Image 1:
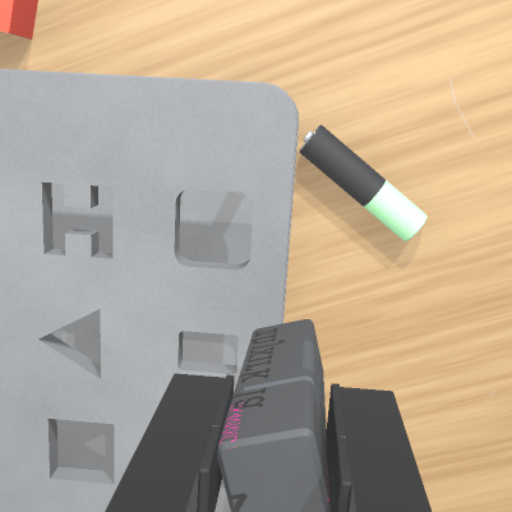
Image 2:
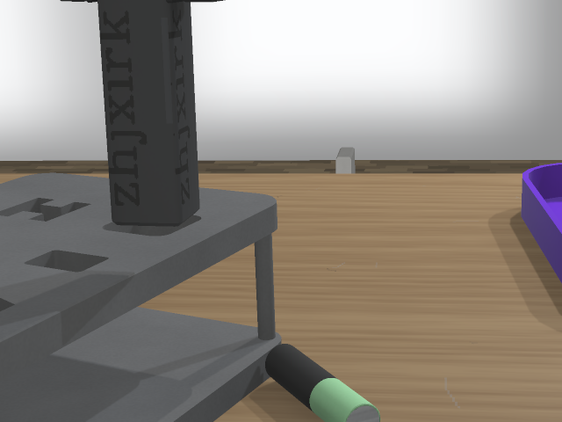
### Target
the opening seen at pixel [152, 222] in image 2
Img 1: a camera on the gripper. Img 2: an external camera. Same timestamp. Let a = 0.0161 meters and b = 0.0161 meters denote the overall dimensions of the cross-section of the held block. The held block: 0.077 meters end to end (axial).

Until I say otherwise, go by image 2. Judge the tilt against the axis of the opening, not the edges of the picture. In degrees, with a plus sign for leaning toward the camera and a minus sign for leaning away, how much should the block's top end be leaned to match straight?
+2.1°
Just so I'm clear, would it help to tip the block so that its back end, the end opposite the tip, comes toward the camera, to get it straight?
Yes
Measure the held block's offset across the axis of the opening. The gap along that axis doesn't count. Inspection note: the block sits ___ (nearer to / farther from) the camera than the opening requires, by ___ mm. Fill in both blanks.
Nearer to, 36.3 mm
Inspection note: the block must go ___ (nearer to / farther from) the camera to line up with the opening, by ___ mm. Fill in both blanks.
Farther from, 36.3 mm
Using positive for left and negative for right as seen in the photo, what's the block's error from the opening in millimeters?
-1.2 mm
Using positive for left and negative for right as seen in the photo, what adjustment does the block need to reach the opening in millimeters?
+1.2 mm
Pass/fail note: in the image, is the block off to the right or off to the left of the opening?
Off to the right
